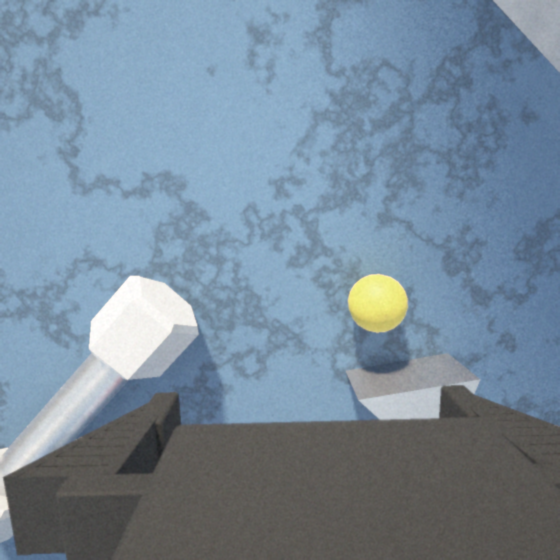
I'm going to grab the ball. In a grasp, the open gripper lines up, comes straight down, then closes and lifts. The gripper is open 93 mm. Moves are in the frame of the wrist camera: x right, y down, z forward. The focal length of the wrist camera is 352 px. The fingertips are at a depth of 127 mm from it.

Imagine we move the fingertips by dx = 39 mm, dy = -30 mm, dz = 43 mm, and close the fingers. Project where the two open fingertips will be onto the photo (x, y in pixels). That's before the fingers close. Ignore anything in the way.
(286, 315) and (479, 310)

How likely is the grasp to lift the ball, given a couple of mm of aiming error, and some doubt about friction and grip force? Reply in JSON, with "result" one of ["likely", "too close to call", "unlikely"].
{"result": "unlikely"}
